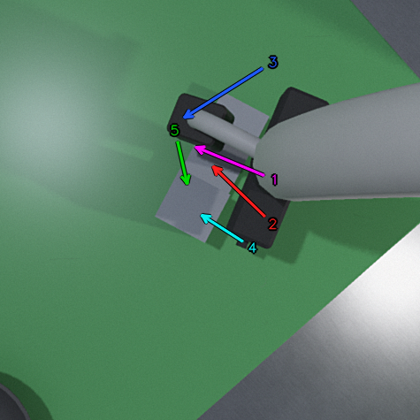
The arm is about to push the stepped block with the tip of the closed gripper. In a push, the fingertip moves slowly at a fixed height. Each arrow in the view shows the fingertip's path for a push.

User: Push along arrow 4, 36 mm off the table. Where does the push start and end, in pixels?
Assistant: From (242, 241) to (202, 215)

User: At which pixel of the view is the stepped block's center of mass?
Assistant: (202, 185)

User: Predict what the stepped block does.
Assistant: It slides, and turns clockwise by about 10° (seen from above).
